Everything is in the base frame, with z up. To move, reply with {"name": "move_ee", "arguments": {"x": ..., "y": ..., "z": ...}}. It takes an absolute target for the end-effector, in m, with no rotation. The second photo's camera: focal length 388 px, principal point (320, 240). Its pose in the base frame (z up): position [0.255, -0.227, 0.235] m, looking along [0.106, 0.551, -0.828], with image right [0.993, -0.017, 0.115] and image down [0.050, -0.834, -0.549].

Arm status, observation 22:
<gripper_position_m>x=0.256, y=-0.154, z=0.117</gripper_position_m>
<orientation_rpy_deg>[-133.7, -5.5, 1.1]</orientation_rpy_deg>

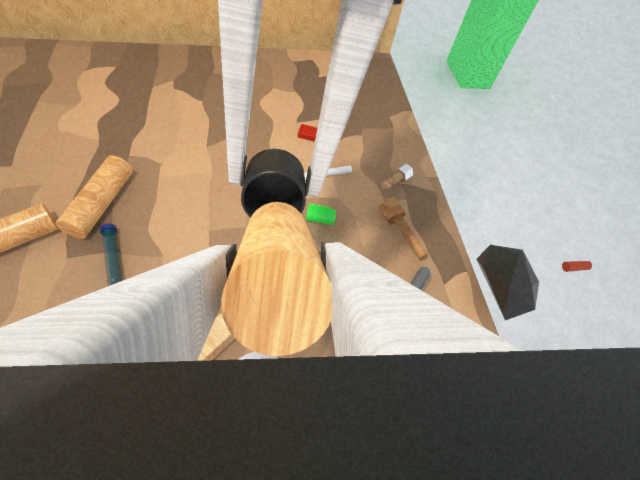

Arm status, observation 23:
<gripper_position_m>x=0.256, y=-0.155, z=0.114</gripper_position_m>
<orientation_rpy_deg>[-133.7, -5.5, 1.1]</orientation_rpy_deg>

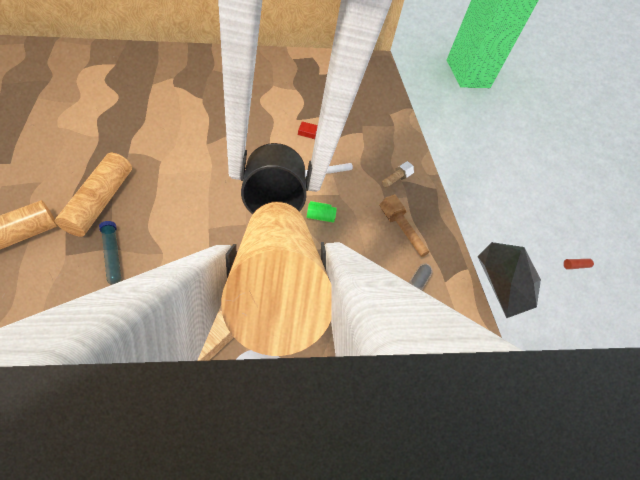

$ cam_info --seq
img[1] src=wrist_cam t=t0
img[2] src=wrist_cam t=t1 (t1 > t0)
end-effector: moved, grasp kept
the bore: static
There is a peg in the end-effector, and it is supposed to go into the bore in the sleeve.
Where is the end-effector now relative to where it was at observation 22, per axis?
x=0.000, y=-0.001, z=-0.003
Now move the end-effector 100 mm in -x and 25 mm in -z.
{"name": "move_ee", "arguments": {"x": 0.156, "y": -0.155, "z": 0.089}}
